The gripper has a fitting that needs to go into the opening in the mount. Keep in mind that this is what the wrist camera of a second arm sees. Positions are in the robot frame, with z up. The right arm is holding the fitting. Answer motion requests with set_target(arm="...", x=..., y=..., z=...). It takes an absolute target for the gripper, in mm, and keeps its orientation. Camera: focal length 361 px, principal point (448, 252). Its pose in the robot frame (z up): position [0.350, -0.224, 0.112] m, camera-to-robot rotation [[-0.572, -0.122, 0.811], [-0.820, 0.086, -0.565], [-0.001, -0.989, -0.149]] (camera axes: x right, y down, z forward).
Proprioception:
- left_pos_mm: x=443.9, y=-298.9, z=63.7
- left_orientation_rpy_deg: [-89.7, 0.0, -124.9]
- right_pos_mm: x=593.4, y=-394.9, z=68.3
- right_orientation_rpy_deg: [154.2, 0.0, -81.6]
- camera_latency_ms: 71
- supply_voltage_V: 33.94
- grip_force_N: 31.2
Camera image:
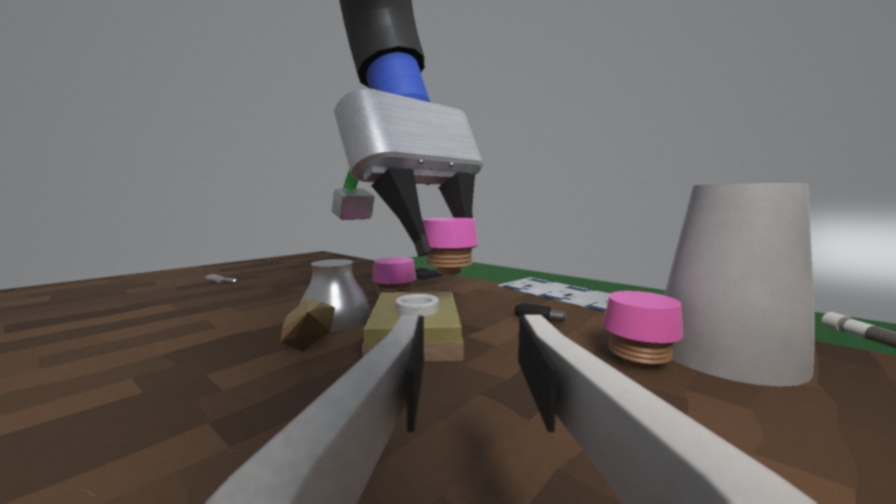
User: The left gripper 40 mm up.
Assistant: set_target(arm="left", x=443.9, y=-298.9, z=103.7)
